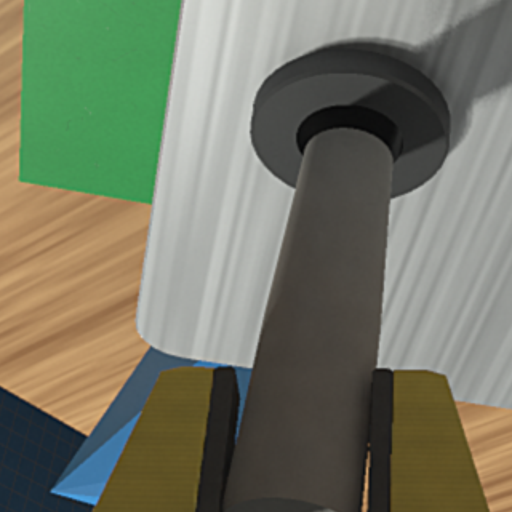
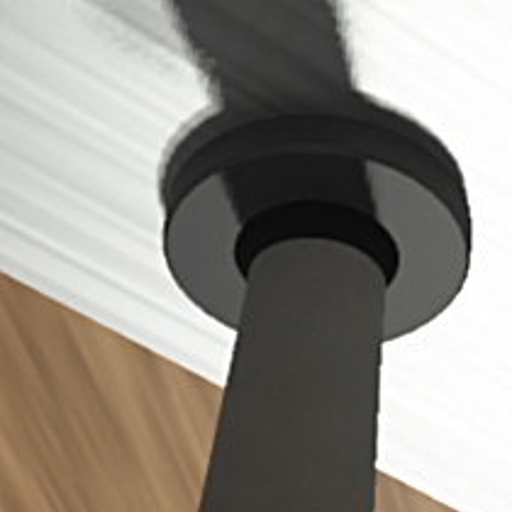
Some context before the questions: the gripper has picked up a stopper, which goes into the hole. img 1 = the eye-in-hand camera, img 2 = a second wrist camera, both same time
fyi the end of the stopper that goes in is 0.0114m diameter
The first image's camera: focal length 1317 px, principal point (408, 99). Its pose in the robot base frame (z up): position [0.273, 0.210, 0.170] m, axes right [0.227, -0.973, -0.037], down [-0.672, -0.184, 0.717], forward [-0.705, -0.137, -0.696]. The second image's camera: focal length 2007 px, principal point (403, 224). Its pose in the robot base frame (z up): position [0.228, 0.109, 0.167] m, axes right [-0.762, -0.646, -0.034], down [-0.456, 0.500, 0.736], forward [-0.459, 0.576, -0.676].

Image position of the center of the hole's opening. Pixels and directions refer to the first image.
(349, 141)

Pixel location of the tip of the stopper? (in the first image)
(348, 159)

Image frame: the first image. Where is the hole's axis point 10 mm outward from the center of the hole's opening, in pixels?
(343, 212)

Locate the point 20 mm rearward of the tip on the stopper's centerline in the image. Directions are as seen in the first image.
(324, 308)

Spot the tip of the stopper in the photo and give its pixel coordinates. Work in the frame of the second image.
(317, 283)

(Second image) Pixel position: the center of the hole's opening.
(316, 257)

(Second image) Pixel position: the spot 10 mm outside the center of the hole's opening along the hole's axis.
(307, 367)

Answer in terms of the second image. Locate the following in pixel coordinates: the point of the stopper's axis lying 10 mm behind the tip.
(302, 399)

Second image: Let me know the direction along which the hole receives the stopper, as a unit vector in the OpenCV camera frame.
[0.03, -0.74, 0.68]

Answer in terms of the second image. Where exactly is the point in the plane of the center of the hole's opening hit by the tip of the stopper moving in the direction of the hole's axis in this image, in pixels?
(319, 257)

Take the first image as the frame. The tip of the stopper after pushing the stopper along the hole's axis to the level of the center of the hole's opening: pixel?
(350, 142)

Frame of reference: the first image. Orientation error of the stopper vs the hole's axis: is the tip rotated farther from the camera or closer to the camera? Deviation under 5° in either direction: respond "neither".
neither

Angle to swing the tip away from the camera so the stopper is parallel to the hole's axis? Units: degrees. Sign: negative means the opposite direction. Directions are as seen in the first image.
-1

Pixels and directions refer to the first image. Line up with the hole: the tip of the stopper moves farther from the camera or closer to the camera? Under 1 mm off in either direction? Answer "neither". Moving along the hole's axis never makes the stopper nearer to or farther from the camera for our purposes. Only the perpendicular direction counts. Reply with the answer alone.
neither

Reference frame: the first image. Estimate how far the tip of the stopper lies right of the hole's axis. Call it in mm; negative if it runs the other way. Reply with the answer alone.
0

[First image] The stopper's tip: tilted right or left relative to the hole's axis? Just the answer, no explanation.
right

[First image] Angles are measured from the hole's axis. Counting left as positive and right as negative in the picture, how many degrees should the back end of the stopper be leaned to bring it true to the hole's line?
-3°

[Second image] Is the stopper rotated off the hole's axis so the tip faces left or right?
right

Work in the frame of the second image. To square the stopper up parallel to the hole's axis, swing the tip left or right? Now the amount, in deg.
2° left
